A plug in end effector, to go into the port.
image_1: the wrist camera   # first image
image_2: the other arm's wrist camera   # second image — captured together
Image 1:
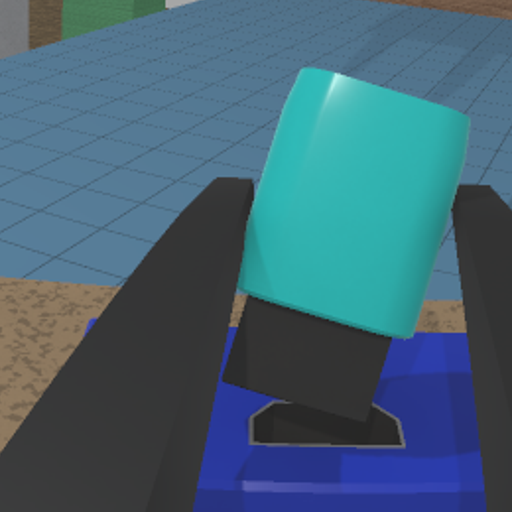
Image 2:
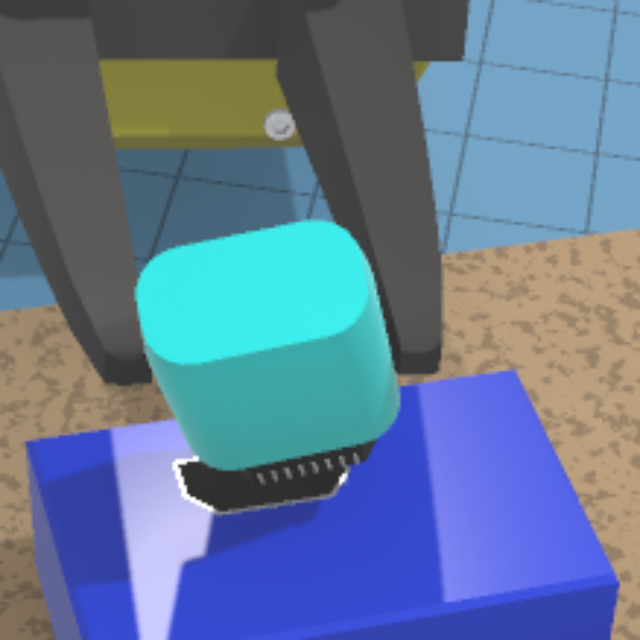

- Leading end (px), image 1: (292,397)
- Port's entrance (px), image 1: (325,423)
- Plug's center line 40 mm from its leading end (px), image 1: (372,139)
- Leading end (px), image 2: (303,439)
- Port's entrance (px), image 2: (265,477)
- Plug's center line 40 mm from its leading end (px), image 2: (260,315)
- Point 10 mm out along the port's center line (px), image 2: (266,421)
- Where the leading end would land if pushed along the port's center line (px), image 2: (302,468)
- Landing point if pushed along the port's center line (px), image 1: (290,425)

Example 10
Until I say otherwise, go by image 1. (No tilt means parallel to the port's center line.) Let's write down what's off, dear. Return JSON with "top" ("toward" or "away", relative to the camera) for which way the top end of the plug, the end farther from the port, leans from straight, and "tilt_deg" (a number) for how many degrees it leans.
{"top": "away", "tilt_deg": 25.0}

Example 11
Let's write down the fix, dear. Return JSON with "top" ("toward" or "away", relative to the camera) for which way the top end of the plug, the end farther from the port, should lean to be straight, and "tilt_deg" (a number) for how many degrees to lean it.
{"top": "toward", "tilt_deg": 25.0}

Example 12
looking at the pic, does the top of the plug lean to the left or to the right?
right

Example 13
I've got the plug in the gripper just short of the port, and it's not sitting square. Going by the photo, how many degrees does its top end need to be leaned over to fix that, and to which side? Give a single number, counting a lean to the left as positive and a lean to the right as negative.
12.5°

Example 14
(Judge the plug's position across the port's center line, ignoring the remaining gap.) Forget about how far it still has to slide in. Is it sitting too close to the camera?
Yes

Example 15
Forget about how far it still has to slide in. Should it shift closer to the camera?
No

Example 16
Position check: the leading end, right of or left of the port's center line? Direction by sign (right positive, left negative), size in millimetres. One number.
-5.2

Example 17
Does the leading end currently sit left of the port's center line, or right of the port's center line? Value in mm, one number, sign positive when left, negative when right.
5.2

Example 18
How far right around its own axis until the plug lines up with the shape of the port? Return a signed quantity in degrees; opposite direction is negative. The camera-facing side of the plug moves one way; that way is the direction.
5.8
